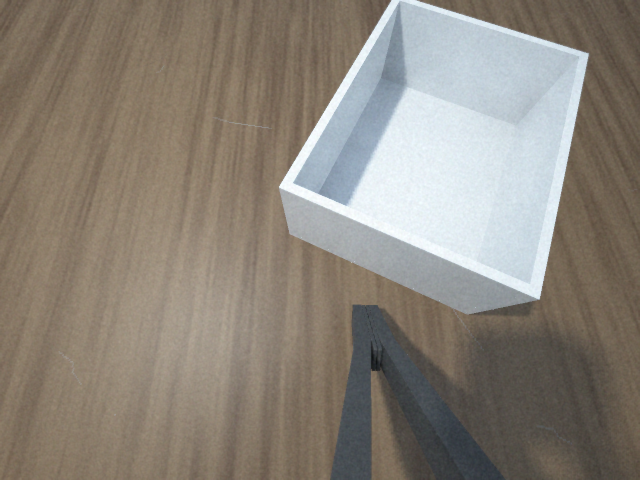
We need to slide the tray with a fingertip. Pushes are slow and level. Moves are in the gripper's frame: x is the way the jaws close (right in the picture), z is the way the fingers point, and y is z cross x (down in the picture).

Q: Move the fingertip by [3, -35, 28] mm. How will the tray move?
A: It slides, and turns clockwise by about 5° (seen from above).

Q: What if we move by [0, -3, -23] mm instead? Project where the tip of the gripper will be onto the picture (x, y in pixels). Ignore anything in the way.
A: [373, 341]
